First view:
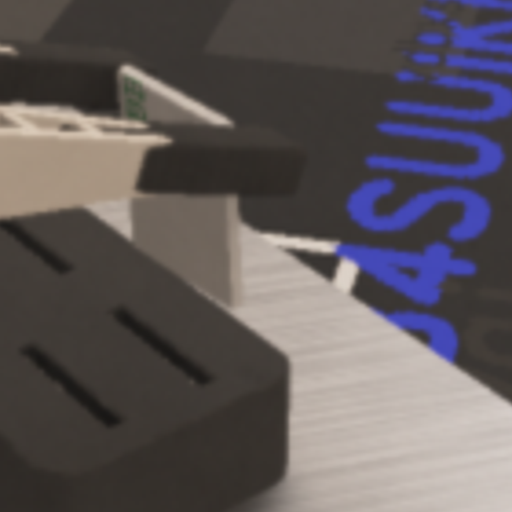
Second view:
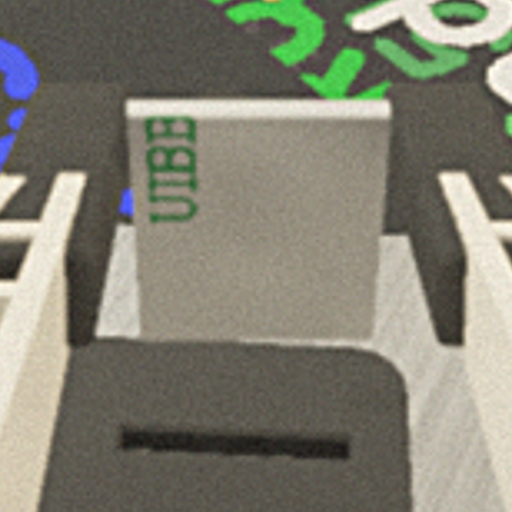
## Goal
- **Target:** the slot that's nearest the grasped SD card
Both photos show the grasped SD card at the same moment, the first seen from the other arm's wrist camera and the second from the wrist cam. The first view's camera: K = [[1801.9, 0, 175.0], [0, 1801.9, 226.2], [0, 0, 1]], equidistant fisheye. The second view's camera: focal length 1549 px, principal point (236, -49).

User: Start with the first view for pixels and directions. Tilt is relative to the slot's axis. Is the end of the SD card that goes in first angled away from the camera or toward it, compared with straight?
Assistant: away
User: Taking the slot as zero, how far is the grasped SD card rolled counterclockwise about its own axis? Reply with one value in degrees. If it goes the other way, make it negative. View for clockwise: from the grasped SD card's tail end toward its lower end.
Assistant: 3
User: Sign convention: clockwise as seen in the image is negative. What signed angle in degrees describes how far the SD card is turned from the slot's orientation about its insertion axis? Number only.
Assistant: 3
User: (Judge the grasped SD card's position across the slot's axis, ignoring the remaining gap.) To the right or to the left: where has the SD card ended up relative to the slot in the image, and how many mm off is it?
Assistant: To the right, 4 mm
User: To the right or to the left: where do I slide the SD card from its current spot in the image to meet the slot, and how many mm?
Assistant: To the left, 4 mm
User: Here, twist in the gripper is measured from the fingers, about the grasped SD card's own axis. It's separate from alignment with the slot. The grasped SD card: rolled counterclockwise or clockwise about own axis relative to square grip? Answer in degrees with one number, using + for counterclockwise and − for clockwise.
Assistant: 0
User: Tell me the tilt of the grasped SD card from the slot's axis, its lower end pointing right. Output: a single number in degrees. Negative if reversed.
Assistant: 3
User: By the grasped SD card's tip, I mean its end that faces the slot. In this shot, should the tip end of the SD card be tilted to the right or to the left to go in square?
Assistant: It should be tilted to the left.
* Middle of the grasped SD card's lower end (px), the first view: (186, 275)
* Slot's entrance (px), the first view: (160, 344)
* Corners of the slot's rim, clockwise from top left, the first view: (109, 312), (122, 306), (214, 378), (200, 384)
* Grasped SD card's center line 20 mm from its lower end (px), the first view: (178, 165)
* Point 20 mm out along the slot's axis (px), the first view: (158, 236)
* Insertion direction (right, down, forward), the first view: [0.01, 0.85, 0.53]
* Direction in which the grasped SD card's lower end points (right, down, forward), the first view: [0.06, 0.83, 0.56]
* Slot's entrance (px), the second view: (235, 441)
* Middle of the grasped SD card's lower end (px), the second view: (256, 334)
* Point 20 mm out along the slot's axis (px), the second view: (235, 309)
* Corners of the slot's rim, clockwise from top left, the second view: (121, 426), (350, 437), (350, 457), (118, 446)
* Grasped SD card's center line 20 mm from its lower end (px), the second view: (258, 199)
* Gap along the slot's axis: 12 mm
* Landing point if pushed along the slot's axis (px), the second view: (255, 413)
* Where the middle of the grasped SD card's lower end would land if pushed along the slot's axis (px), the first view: (187, 341)
